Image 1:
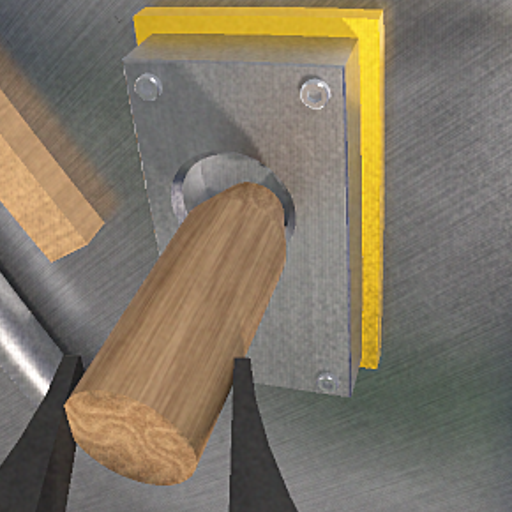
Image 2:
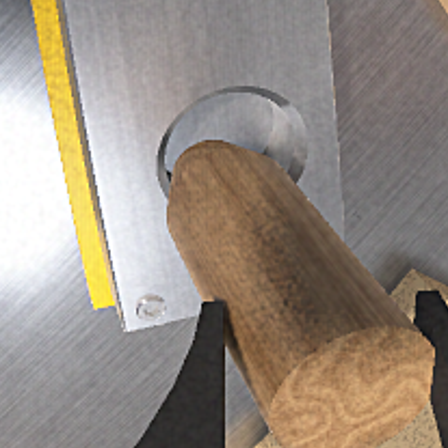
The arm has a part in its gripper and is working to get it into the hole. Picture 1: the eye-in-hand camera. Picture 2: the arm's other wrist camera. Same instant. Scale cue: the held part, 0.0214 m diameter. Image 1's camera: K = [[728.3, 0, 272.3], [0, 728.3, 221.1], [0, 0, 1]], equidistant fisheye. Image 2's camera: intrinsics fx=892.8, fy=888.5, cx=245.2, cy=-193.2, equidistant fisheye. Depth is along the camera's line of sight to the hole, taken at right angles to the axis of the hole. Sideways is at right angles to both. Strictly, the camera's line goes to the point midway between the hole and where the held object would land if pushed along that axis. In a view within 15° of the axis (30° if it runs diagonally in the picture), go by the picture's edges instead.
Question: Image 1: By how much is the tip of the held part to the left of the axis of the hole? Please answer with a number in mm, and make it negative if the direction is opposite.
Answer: -3.9
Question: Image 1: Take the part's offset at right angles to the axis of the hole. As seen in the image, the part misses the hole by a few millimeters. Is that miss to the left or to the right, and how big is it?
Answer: To the right, 3.9 mm
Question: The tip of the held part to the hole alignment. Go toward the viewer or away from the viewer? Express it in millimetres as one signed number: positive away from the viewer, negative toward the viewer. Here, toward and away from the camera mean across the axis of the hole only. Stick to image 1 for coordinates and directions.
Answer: 3.5
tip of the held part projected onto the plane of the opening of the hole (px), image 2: (207,170)
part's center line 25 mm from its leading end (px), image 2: (255,245)
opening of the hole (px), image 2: (234,158)
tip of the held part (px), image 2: (209,173)
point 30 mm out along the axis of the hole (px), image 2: (295,242)
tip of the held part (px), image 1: (252,209)
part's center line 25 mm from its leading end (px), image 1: (211,285)
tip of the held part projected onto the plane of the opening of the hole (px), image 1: (254,206)
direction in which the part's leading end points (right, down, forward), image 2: [-0.31, -0.07, 0.95]
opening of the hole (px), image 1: (231,208)
